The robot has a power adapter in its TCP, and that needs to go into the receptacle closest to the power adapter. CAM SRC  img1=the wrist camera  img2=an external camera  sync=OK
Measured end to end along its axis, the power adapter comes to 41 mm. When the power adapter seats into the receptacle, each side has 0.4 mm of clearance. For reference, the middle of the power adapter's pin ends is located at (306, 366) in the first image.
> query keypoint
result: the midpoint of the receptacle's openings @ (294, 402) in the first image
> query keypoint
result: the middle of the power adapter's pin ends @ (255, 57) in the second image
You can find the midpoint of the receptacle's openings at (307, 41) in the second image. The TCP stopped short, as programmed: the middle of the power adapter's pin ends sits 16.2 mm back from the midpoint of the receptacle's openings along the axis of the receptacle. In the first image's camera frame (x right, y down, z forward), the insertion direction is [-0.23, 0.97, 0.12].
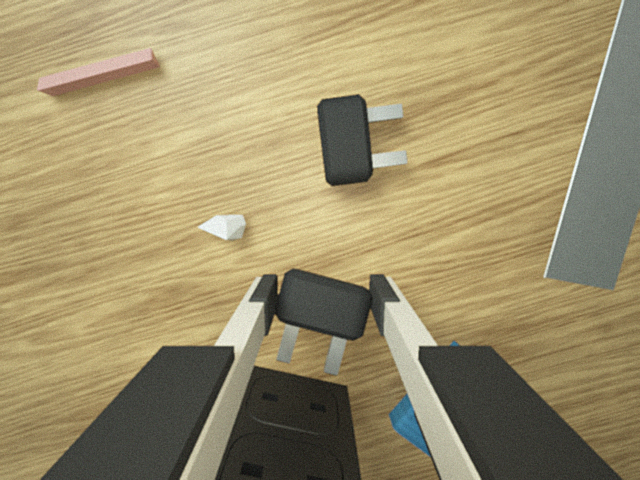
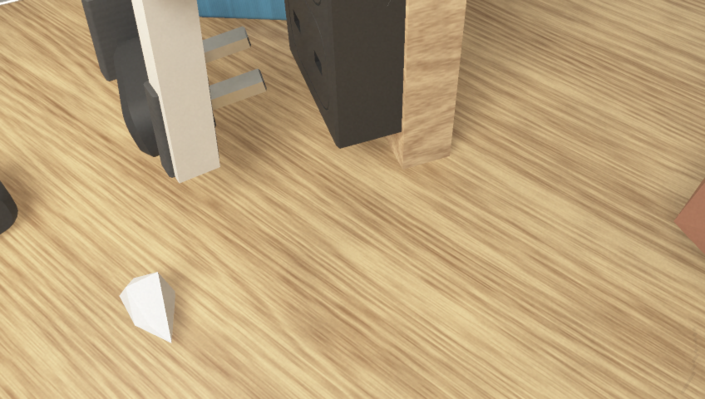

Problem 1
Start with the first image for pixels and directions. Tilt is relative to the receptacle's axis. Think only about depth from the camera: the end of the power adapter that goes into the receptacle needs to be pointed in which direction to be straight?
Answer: Away from the camera
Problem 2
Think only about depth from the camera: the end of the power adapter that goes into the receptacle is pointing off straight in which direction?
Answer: Toward the camera
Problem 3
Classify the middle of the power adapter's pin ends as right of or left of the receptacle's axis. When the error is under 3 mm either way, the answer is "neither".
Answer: neither
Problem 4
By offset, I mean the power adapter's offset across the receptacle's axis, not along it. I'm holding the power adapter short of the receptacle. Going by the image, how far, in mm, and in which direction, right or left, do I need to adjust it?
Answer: 1.7 mm, left
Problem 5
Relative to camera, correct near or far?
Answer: Near
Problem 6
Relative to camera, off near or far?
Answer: Far
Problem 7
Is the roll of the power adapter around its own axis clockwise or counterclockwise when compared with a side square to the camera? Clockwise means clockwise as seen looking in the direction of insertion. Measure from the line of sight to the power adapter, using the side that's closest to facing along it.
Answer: counterclockwise
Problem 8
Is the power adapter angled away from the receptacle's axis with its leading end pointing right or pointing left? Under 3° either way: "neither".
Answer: neither
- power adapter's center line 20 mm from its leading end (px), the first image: (318, 323)
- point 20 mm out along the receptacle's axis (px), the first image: (303, 361)
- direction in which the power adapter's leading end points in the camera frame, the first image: [-0.26, 0.97, -0.04]
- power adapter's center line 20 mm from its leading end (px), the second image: (193, 78)
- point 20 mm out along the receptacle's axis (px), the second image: (244, 56)
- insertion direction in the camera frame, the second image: [0.94, -0.27, 0.19]
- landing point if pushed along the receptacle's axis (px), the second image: (305, 44)
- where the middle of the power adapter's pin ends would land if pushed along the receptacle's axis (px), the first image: (298, 399)
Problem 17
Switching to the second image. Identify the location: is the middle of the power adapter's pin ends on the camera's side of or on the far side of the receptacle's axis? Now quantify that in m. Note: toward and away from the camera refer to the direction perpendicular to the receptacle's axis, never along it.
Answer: 0.0032 m to the far side
